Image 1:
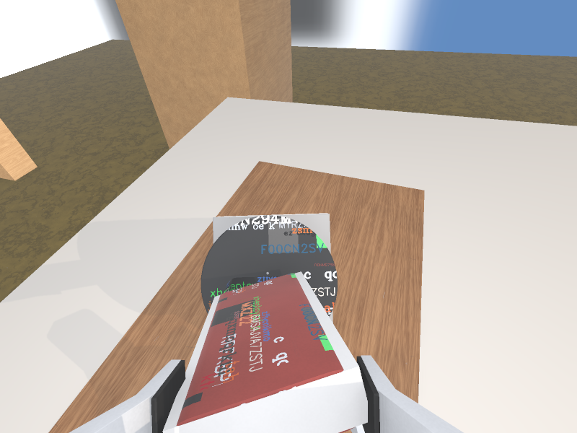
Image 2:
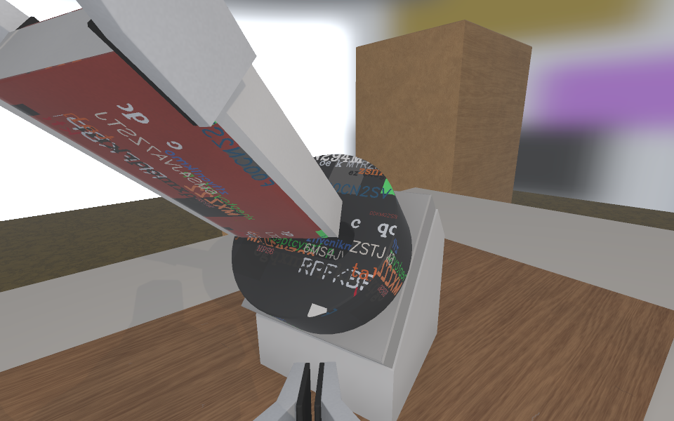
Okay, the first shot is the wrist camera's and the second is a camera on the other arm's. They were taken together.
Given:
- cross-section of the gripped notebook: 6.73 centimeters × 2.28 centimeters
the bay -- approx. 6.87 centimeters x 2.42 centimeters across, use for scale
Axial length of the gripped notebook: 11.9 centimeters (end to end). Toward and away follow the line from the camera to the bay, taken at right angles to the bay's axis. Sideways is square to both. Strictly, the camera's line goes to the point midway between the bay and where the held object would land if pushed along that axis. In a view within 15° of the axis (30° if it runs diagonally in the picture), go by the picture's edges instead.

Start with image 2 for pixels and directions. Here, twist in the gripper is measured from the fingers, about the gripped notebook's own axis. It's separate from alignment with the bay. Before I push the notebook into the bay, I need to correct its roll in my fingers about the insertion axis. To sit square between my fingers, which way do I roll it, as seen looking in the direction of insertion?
Clockwise

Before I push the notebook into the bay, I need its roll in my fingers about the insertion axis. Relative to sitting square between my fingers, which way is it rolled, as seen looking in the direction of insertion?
Counterclockwise

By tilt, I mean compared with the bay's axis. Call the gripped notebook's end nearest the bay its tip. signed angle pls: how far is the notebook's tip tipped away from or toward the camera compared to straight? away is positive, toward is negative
+9°

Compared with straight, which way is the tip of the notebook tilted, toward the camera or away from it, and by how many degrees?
Away from the camera, 9°

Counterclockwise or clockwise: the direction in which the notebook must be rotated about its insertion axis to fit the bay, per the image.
clockwise

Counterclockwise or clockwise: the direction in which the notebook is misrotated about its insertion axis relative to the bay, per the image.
counterclockwise

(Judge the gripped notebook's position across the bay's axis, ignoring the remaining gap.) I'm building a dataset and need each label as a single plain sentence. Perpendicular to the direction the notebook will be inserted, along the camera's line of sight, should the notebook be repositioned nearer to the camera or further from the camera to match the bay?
It should be repositioned nearer to the camera.

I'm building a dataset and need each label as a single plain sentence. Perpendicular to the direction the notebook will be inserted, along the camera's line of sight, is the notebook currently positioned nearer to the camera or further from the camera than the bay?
It is positioned further from the camera.

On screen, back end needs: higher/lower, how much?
Higher, 2°
